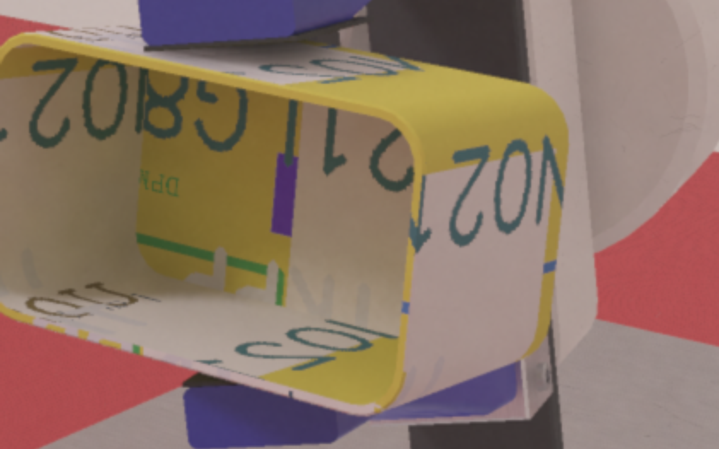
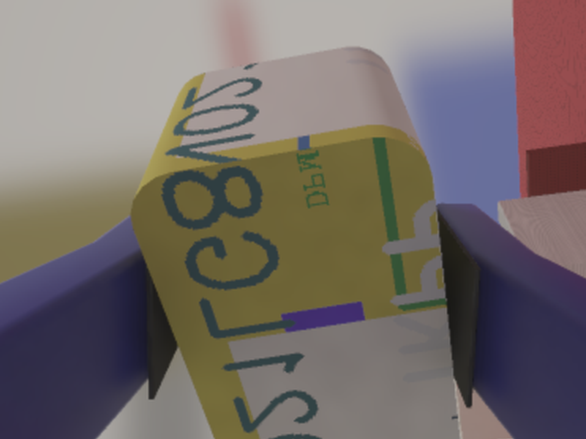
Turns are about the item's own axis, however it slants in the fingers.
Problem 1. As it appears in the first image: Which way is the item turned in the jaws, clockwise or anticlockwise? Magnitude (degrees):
11 degrees clockwise
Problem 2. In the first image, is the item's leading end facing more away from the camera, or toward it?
toward
